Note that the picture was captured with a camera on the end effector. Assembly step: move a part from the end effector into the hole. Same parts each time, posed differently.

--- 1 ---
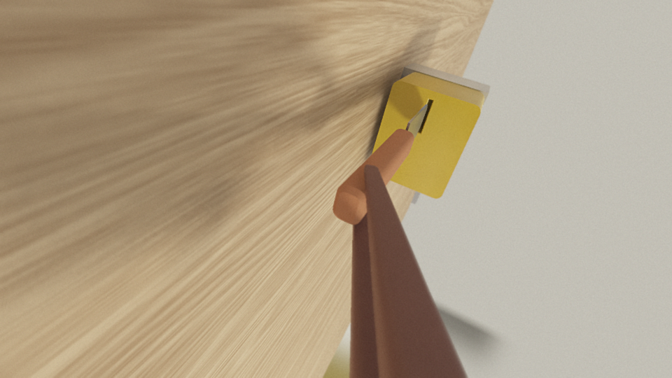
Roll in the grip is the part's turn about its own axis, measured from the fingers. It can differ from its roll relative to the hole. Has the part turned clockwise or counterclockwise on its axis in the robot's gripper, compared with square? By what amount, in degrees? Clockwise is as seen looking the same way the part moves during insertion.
0 degrees

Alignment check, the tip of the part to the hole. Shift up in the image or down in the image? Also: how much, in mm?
0 mm

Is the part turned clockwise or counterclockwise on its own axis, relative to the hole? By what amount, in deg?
0 degrees

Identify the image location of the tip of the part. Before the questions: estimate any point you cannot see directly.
[423, 117]

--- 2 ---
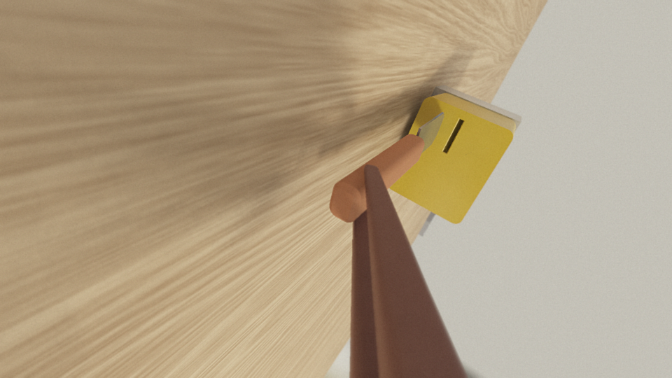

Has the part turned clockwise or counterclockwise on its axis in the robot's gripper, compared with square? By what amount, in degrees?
0 degrees

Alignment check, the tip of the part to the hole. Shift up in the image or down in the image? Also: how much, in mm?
6 mm down

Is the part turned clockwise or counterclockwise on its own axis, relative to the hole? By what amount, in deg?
4 degrees counterclockwise

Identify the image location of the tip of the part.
[439, 126]

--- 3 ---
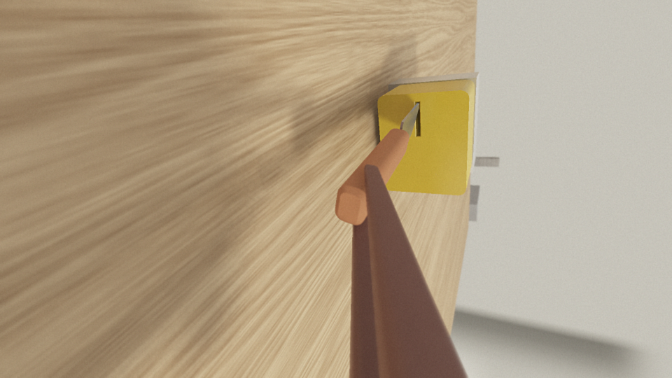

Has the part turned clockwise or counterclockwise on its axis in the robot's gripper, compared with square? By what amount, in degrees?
5 degrees counterclockwise

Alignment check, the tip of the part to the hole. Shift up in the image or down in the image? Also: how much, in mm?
2 mm down

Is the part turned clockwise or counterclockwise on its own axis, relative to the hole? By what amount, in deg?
16 degrees clockwise

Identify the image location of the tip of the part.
[416, 117]

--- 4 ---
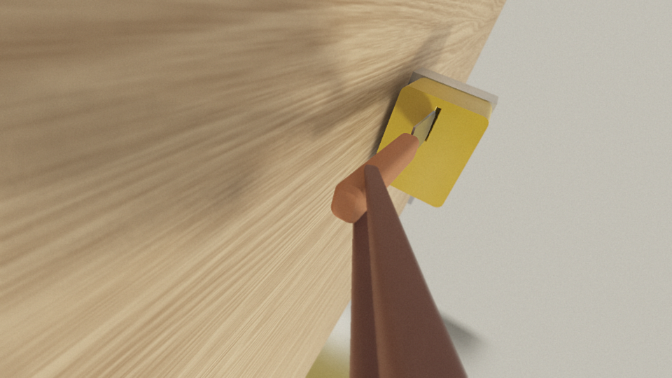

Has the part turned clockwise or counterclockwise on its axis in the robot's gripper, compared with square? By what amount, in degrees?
0 degrees

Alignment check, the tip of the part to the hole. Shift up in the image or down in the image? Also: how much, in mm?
0 mm

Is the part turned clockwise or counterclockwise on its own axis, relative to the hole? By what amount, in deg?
4 degrees counterclockwise

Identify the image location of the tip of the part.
[431, 124]
